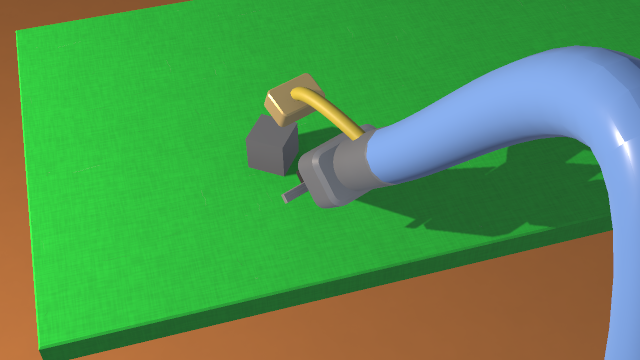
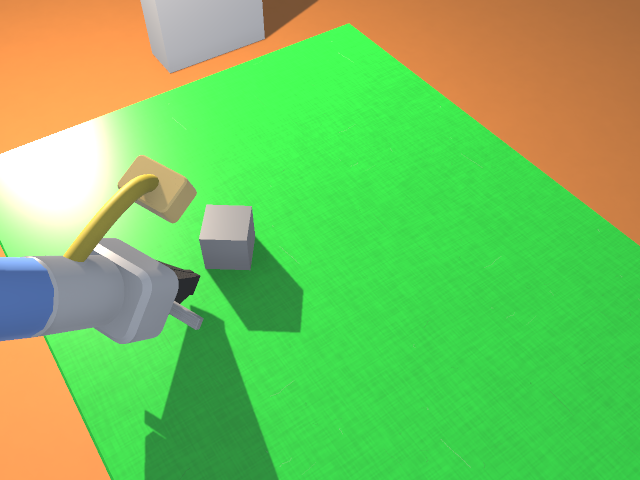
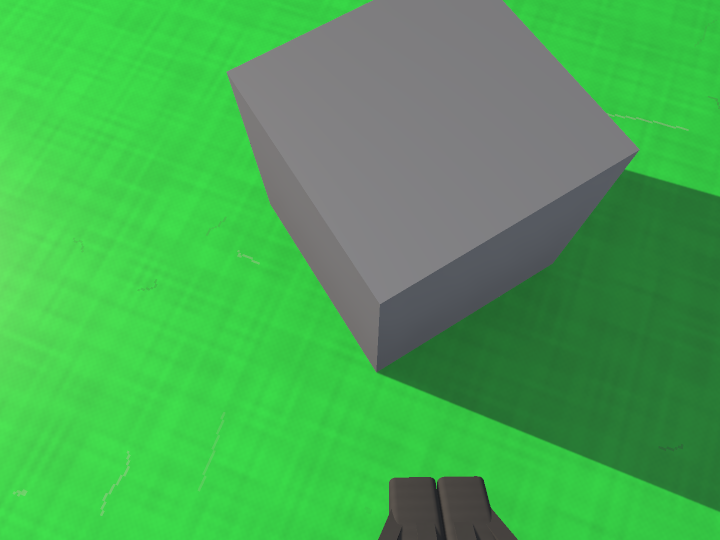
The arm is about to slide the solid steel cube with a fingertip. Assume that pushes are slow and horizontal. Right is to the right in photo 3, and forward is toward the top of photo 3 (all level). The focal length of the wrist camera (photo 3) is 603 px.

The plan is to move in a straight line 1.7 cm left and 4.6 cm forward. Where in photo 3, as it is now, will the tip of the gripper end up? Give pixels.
[329, 249]

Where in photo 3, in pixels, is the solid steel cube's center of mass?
[415, 182]

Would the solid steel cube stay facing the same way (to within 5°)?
No
